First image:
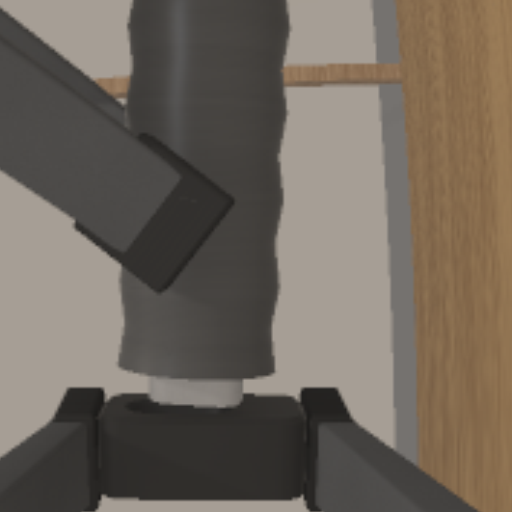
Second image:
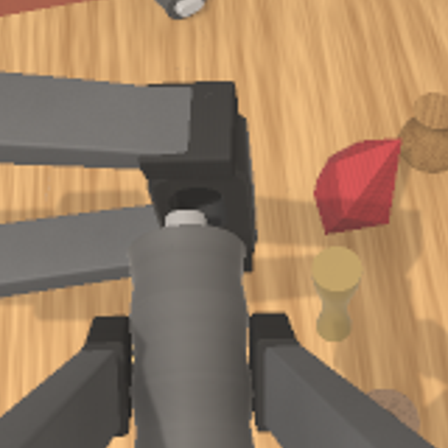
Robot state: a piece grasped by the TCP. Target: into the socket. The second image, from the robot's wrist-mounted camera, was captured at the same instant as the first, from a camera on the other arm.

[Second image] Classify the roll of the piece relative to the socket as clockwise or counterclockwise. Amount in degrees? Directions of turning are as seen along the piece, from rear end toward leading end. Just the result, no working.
clockwise, 6°
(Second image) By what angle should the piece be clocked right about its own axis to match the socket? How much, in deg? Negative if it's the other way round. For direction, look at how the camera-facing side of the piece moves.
-6
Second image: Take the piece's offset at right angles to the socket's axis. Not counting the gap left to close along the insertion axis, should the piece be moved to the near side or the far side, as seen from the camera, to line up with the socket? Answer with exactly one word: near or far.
near
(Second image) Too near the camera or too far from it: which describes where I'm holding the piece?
Too far from it.
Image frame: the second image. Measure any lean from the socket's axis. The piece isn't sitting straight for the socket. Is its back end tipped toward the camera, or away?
Away
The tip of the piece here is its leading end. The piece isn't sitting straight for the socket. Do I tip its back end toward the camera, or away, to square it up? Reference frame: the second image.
Toward
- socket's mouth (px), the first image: (179, 406)
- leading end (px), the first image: (195, 400)
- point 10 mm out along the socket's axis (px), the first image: (178, 355)
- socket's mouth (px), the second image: (198, 210)
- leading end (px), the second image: (185, 226)
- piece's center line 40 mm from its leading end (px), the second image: (192, 398)
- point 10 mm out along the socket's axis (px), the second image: (200, 251)
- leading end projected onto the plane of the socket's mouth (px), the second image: (185, 218)
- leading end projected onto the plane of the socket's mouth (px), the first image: (195, 410)
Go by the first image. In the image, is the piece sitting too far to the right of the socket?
Yes
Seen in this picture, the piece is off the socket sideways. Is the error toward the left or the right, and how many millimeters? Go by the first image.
Toward the right, 3.1 mm
